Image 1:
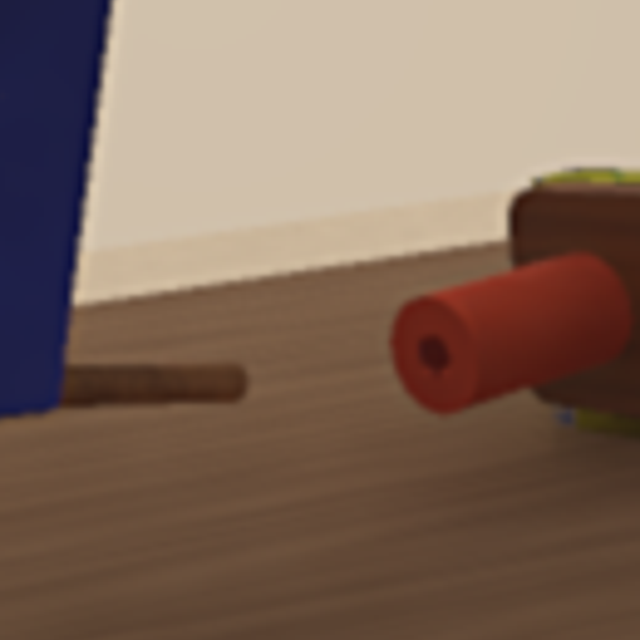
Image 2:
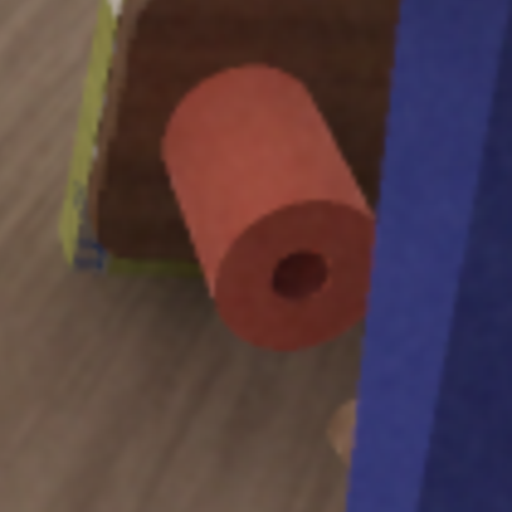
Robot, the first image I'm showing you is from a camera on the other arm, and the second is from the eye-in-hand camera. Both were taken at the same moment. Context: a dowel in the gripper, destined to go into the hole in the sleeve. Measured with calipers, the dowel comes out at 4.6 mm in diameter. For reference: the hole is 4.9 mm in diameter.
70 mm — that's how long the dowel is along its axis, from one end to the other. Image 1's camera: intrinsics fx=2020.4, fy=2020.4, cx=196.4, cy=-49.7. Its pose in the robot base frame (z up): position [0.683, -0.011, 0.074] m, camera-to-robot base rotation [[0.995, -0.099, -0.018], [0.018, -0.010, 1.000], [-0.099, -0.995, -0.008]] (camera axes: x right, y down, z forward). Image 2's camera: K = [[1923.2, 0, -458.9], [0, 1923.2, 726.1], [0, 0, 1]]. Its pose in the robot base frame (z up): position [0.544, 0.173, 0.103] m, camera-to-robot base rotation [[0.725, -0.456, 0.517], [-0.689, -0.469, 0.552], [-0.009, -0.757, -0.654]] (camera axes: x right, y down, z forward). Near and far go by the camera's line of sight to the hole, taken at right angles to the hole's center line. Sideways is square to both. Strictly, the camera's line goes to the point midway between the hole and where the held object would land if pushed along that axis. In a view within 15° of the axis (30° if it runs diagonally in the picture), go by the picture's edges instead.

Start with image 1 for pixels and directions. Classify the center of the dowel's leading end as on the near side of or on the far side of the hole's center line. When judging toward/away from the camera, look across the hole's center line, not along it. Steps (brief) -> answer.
Image 1: tip at (238, 382), hole at (433, 355)
Image 2: tip at (357, 424), hole at (300, 277)
Let g be the gap along the axis, d the offset away from image 1's camera, and s the offset downward in image 1
s ≈ -3.6 mm
In image 1 it looks 22.4 mm out along the axis: 0.71 g + 0.7 d + 0.01 s = 22.4
In image 2 it looks -0.5 mm across the axis (right is positive): -0.96 d - 0.27 s = -0.5
Solving: g = 30.1 mm, d = 1.5 mm
So: far side

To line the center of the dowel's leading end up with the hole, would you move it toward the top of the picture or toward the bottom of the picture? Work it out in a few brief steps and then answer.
Tip at (238, 382), hole at (433, 355)
Gap along the axis ≈ 29.9 mm
Pushed straight in, it lands at (416, 329)
Its miss has a component of 29.4 px toward the top of the picture
Scale that way ≈ 8.19 px/mm
Offset = 29.4 / 8.19 = 3.6 mm
So: down

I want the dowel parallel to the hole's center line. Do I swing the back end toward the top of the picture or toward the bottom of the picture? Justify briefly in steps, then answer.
Tip at (238, 382)
20 mm back along its center line: (101, 385)
If it were straight, that would be at (102, 422)
The difference has a component of 35.4 px toward the top of the picture
At about 9.31 px/mm, that's 35.4 / 9.31 = 3.8 mm
Its back end leans asin(3.8 / 20) = 11° that way, so its tip points toward the bottom of the picture
So: down
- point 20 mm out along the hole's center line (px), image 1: (317, 391)
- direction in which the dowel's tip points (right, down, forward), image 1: [0.77, 0.12, 0.63]
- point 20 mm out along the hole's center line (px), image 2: (351, 392)
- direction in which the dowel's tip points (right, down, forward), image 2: [0.09, -0.49, 0.87]
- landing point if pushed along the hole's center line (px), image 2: (279, 246)
